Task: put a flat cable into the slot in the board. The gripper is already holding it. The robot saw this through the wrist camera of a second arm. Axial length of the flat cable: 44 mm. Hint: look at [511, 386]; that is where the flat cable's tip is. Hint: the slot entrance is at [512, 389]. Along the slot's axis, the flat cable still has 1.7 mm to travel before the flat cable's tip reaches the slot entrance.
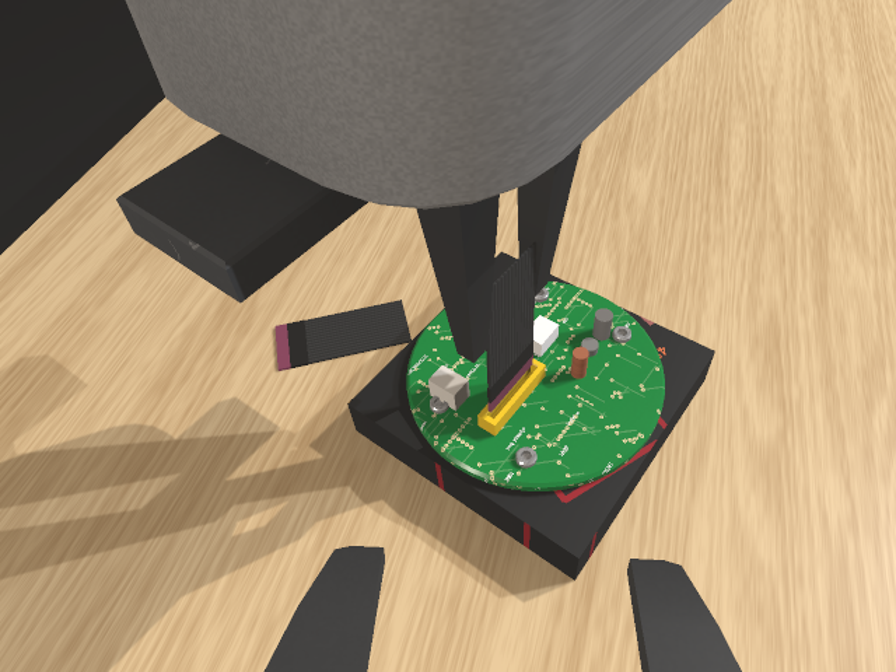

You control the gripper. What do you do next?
It's lined up and straight, so guide it straight in.
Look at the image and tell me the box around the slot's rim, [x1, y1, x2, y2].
[486, 362, 537, 418]
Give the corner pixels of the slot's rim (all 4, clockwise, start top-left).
[530, 362], [537, 366], [493, 418], [486, 414]
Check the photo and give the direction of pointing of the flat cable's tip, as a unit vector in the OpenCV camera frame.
[0.06, 0.65, 0.76]
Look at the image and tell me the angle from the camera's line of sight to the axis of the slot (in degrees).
35°
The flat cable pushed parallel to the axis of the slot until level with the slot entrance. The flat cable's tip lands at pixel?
[511, 390]
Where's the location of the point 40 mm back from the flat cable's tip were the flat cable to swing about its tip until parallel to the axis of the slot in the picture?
[510, 280]
